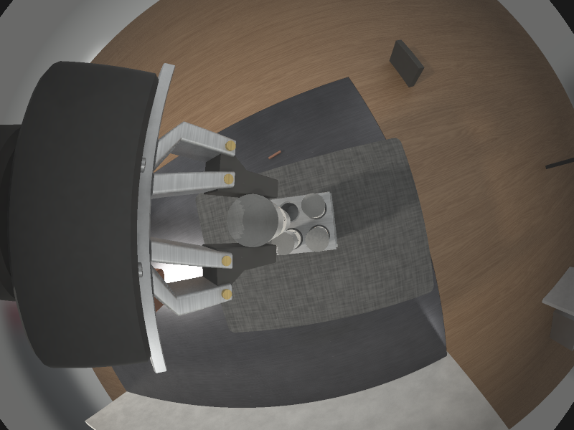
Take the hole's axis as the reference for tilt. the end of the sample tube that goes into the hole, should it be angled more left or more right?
right
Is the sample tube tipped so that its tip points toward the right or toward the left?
Its tip points toward the left.
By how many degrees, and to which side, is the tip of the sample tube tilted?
7° to the left
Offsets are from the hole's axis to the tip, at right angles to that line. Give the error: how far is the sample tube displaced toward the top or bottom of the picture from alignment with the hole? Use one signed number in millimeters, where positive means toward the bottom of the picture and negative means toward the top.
+12.2 mm
